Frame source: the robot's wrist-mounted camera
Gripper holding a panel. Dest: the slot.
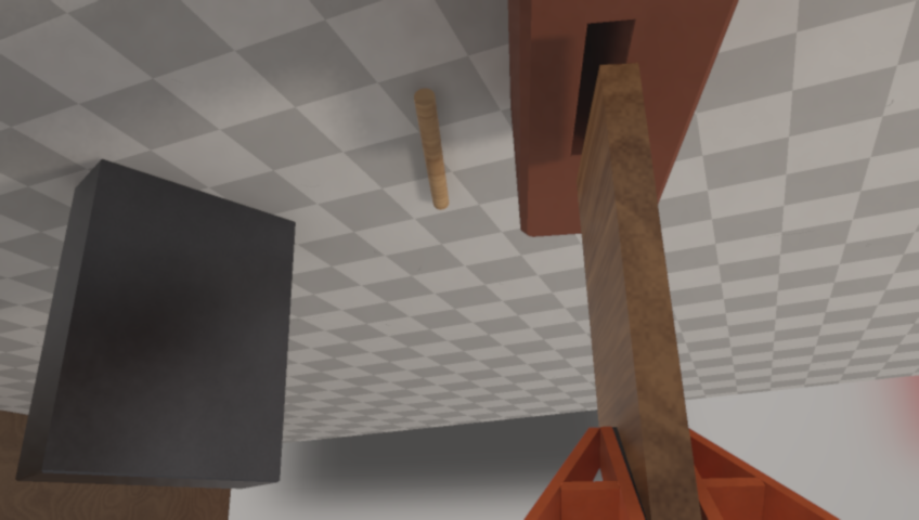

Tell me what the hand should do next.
It's lined up and straight, so slide it straight in.

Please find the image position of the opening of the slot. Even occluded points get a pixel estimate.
[597, 98]

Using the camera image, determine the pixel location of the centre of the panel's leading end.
[602, 129]

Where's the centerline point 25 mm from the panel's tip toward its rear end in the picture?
[617, 258]

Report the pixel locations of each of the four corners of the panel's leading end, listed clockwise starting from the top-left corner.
[599, 64], [638, 62], [605, 178], [576, 179]

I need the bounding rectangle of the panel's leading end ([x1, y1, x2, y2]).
[576, 62, 638, 179]

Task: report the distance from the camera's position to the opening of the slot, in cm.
13.3 cm

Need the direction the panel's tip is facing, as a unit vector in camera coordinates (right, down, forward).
[-0.02, -0.93, 0.36]

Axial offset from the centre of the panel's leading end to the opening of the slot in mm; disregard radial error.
6.9 mm

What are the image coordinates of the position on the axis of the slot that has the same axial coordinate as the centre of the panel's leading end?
[602, 129]

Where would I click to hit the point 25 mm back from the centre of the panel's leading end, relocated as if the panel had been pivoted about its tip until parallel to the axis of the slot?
[620, 256]

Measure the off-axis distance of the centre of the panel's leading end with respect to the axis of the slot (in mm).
0.1

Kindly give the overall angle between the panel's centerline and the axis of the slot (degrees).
2
